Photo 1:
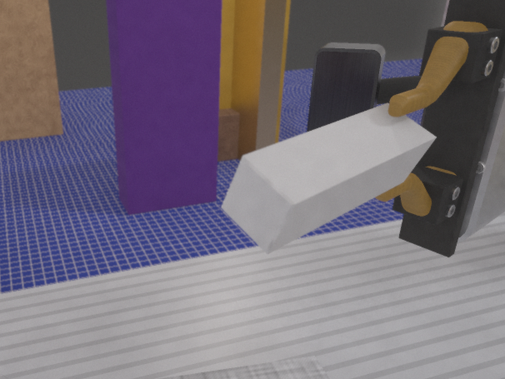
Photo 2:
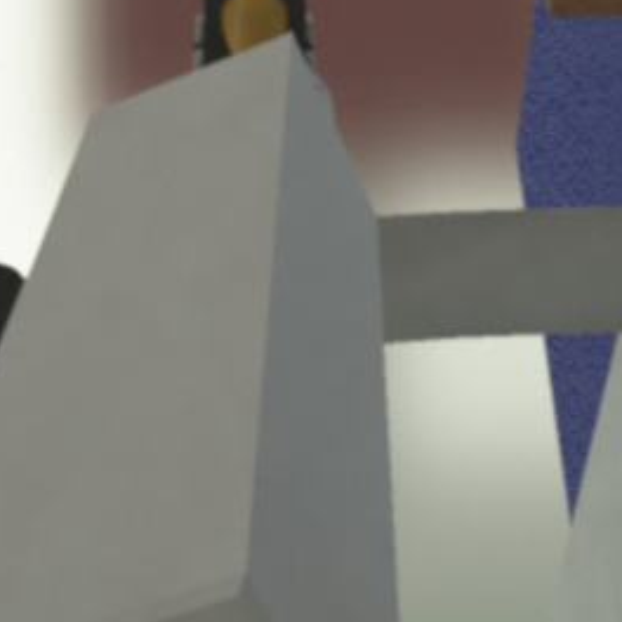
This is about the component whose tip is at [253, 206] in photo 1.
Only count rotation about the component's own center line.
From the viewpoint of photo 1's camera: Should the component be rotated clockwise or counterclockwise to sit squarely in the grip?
Counterclockwise
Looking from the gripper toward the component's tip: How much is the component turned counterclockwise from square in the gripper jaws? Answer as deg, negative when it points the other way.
23
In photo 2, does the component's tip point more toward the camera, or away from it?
Away
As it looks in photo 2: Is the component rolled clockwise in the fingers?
No
